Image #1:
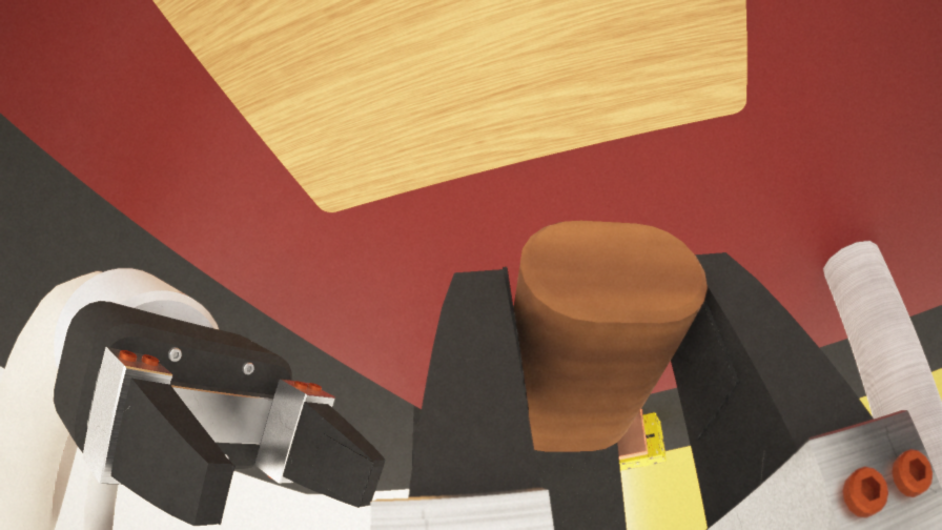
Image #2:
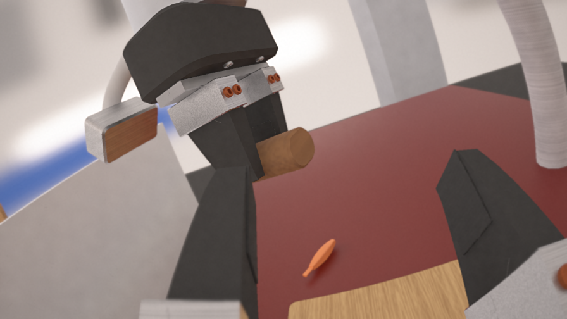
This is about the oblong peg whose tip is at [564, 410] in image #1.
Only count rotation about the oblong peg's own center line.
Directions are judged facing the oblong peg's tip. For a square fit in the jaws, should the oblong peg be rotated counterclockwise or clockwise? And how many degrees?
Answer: clockwise, 5 degrees

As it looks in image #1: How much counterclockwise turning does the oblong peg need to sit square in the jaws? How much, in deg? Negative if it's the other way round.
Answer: 5

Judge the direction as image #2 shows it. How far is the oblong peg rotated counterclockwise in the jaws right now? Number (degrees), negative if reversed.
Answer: 5
